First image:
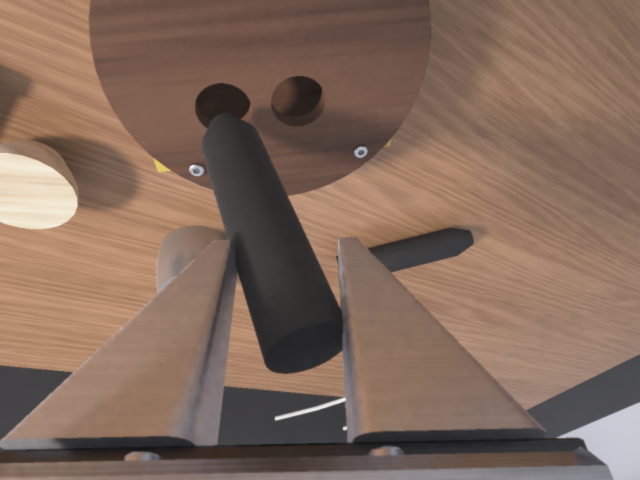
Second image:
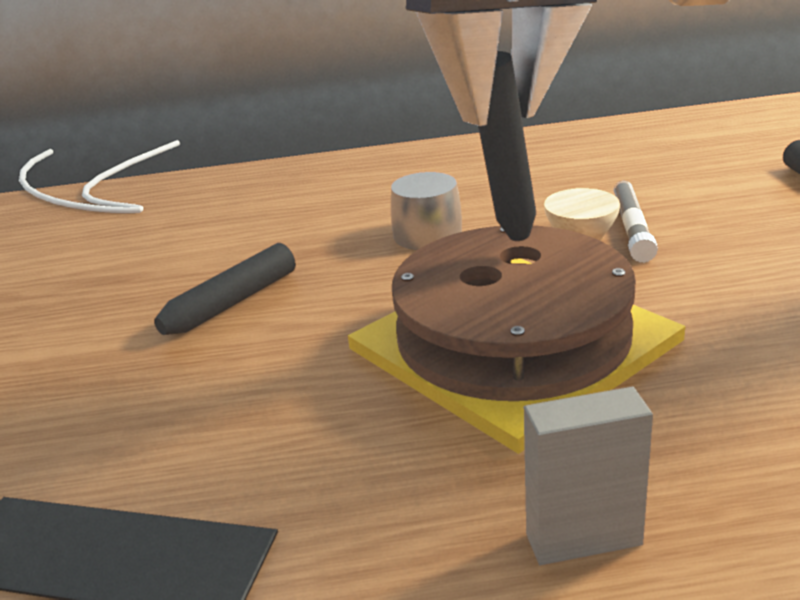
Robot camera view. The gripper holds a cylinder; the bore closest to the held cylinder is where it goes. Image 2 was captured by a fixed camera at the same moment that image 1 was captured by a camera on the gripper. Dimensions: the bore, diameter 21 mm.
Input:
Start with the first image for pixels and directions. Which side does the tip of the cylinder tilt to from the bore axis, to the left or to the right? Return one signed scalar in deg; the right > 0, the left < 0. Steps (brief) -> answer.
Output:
Tip at (224, 127)
50 mm back along its center line: (259, 220)
If it were straight, that would be at (228, 225)
The difference has a component of 32.1 px to the right
At about 3.59 px/mm, that's 32.1 / 3.59 = 8.9 mm
Its rear end leans asin(8.9 / 50) = 10° that way, so its tip points to the left
=> -10

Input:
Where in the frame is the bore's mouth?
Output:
(223, 109)

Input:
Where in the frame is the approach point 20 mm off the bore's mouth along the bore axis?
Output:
(224, 140)

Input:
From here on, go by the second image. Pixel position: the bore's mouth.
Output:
(520, 255)

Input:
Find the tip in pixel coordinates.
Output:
(519, 235)

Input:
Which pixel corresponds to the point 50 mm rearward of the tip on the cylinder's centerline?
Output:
(504, 147)

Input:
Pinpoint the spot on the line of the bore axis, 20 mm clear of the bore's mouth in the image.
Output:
(519, 219)

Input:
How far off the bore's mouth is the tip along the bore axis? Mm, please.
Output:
11.3 mm

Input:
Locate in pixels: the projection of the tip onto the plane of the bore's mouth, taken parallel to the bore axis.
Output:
(520, 255)

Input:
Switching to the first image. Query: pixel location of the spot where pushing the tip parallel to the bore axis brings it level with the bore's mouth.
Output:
(223, 110)
